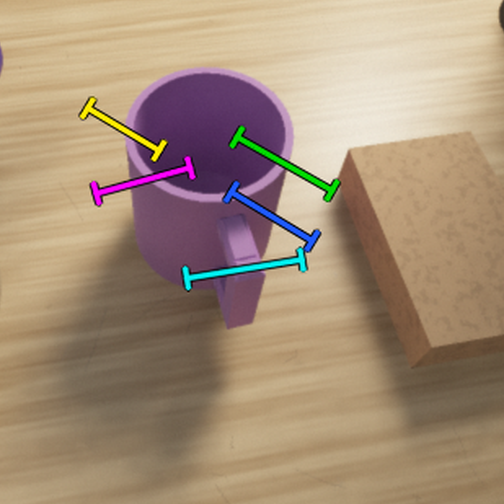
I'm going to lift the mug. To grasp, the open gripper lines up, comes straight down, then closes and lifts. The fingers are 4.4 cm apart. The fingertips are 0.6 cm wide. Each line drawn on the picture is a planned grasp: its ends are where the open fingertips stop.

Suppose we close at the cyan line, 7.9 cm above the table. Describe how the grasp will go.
The fingers miss it, and close on air.
